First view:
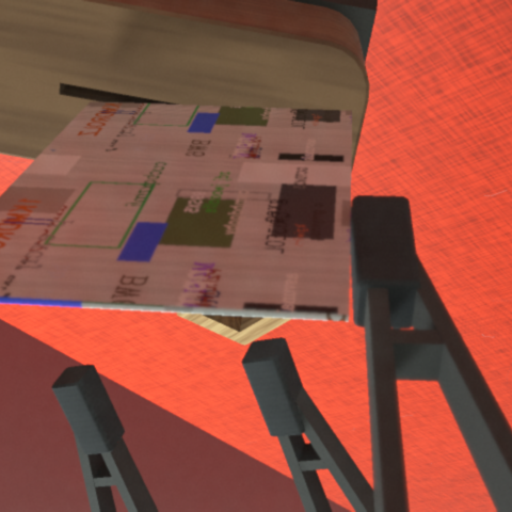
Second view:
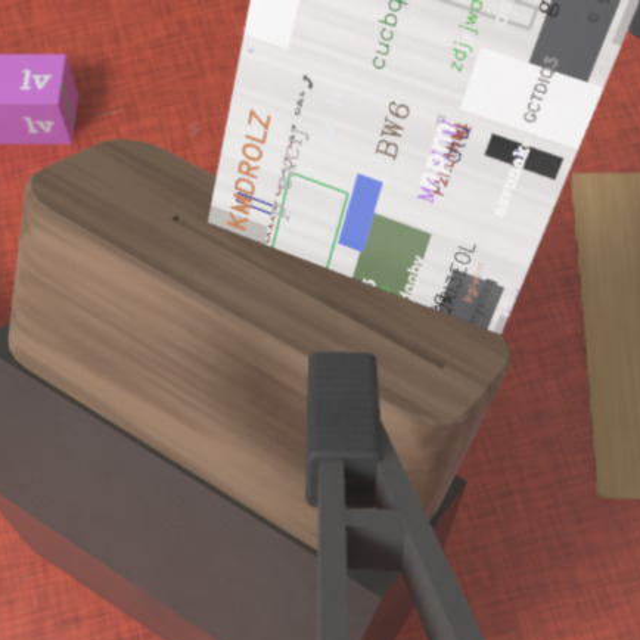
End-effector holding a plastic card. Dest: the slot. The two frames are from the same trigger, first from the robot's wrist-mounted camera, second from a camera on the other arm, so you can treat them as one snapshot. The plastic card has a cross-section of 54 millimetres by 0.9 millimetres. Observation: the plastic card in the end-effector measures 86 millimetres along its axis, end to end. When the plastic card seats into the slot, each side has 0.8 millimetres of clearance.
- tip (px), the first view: (219, 107)
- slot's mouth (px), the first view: (190, 112)
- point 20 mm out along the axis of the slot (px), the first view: (178, 143)
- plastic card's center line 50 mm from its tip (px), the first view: (176, 197)
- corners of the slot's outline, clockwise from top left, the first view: (59, 82), (321, 129), (319, 141), (59, 94)
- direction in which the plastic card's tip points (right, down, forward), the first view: [0.09, -0.42, 0.90]
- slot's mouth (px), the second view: (304, 288)
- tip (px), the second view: (351, 276)
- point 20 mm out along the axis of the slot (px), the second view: (337, 187)
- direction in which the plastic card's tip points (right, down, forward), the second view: [-0.20, 0.76, 0.62]
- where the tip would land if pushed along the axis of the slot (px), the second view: (343, 297)
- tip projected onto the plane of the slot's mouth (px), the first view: (221, 101)

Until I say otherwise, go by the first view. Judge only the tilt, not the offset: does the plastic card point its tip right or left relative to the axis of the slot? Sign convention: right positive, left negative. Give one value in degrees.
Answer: 3

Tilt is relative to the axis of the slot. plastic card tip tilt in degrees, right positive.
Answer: 3

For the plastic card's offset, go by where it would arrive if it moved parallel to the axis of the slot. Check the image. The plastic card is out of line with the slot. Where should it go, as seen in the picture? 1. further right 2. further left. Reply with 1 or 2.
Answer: 2

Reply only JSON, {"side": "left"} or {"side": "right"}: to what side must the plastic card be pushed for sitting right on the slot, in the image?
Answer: {"side": "left"}

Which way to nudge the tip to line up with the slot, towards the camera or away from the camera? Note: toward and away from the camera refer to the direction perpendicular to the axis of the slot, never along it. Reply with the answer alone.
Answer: away

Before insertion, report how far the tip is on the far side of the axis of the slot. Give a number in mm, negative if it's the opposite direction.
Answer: -4

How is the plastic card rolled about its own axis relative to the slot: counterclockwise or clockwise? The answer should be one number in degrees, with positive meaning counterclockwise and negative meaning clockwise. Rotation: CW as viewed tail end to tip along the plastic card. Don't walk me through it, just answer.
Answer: 9

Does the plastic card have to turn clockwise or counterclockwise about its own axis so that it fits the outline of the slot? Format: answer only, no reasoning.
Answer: clockwise

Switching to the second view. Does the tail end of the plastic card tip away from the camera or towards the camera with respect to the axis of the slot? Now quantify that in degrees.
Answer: away, 1 deg

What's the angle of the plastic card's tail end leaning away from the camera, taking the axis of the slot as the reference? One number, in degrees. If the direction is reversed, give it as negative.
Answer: 1

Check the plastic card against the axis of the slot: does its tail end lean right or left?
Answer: left

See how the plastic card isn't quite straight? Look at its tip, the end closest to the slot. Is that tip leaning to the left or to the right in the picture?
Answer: Right
